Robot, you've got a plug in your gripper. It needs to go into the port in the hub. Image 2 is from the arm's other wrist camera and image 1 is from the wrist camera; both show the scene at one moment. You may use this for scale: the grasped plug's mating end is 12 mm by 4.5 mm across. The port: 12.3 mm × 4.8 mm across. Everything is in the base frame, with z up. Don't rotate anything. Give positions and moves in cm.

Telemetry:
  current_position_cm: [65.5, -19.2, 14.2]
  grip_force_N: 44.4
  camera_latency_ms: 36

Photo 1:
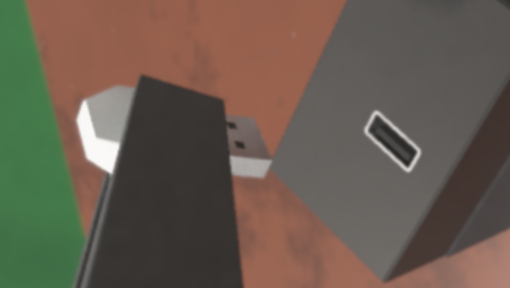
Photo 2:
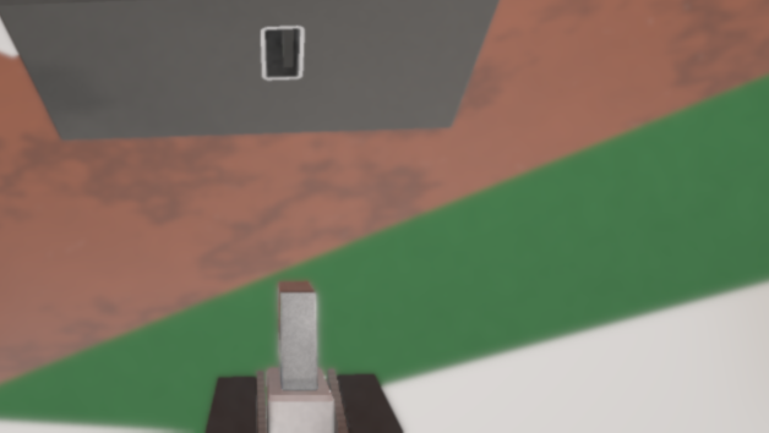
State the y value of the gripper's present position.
-19.2
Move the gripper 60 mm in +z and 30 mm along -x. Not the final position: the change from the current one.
[-3.0, 0.0, 6.0]
